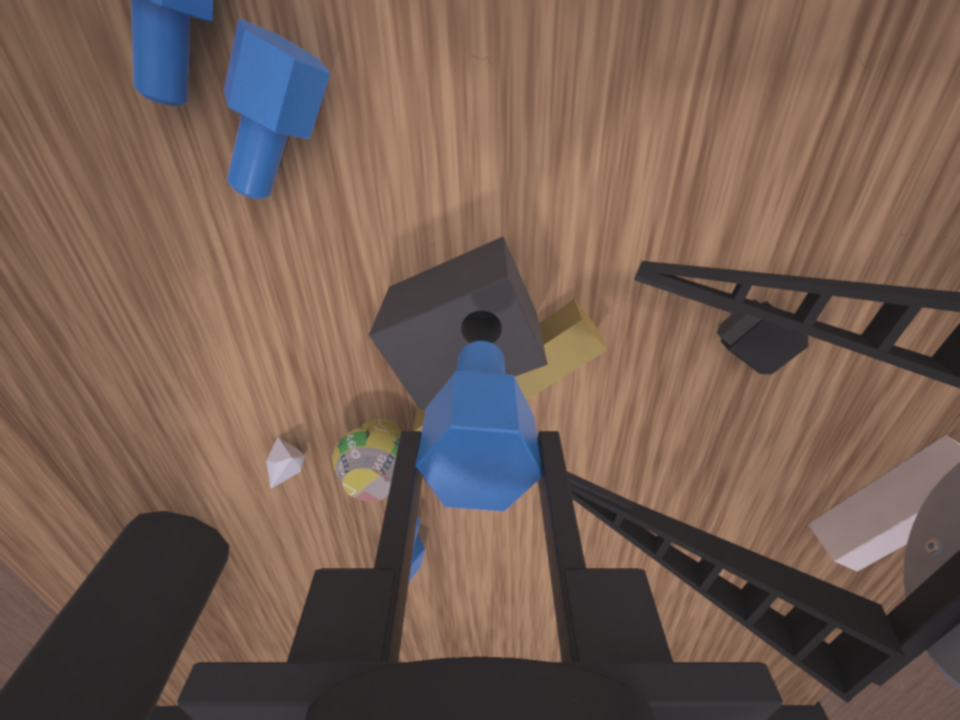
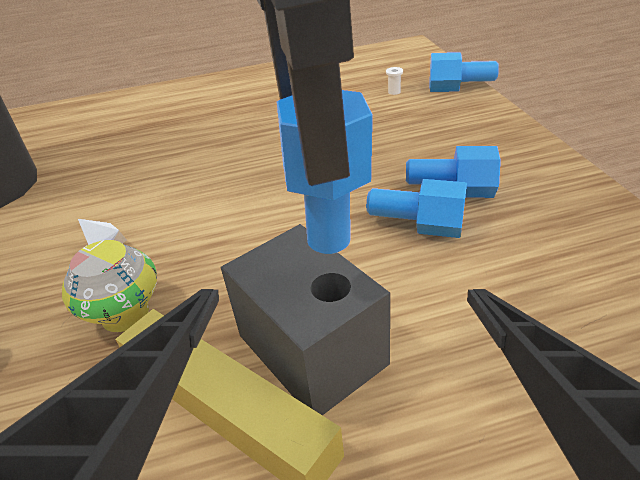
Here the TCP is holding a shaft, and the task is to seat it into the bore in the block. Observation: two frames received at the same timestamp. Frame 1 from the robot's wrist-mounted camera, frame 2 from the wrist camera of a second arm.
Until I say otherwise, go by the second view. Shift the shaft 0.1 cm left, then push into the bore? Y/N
No. Swing the shaft's back end 2.4° left, pivoting on its leading end. Then make that move, and slide it straight in.
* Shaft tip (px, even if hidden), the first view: (481, 358)
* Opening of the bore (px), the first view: (481, 328)
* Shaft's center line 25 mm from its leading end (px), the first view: (480, 400)
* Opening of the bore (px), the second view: (330, 287)
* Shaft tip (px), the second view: (328, 243)
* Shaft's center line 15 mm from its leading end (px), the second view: (327, 211)
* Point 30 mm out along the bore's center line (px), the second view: (324, 229)
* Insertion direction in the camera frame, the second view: [0.08, 0.77, 0.64]
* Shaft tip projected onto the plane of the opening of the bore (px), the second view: (333, 286)
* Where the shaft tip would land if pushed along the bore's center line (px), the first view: (481, 326)
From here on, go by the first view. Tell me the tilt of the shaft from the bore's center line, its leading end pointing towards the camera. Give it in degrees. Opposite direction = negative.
-2.4
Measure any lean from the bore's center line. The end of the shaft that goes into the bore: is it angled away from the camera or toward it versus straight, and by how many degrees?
Away from the camera, 2.4°
